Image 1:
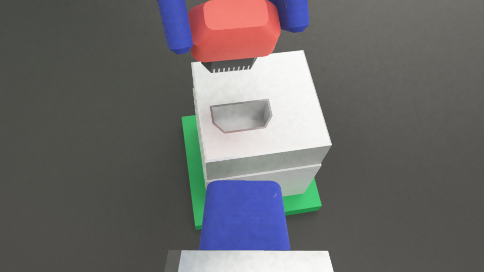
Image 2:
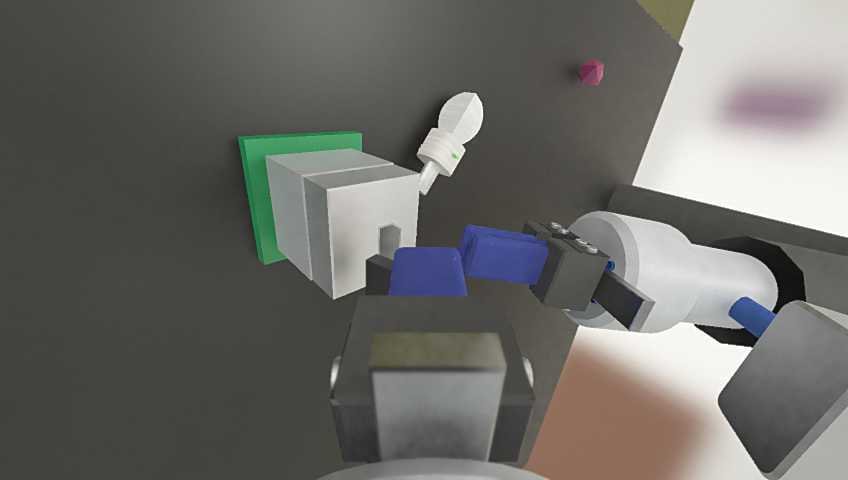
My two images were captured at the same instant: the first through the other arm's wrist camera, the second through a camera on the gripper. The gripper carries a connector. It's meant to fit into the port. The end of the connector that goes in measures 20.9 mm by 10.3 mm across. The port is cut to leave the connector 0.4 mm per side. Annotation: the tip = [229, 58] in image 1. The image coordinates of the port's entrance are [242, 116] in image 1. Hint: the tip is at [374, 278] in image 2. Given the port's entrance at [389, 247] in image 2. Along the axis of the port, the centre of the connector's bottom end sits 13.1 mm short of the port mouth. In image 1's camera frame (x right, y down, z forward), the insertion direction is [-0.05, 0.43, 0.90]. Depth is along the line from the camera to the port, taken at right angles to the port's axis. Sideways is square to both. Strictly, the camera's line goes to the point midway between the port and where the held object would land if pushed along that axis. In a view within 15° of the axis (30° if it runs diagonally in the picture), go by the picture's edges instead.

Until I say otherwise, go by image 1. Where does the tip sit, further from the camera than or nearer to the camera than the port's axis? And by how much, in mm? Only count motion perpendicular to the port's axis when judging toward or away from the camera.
further, 17 mm
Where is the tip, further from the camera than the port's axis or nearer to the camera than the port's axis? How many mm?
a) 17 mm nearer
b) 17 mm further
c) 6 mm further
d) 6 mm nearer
b
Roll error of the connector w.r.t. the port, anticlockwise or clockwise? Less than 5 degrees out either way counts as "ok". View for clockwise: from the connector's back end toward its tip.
ok
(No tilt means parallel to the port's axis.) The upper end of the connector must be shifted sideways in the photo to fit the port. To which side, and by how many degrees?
Left, 3°
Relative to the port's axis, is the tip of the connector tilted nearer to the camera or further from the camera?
further
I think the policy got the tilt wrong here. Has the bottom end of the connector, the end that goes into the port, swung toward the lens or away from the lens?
away
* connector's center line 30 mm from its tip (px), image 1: [235, 16]
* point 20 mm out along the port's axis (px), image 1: [245, 87]
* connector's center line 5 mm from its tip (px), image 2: [384, 282]
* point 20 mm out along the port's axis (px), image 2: [419, 266]
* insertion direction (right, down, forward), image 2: [-0.68, -0.36, 0.64]
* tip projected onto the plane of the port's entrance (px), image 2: [355, 264]
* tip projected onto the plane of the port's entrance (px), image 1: [228, 78]
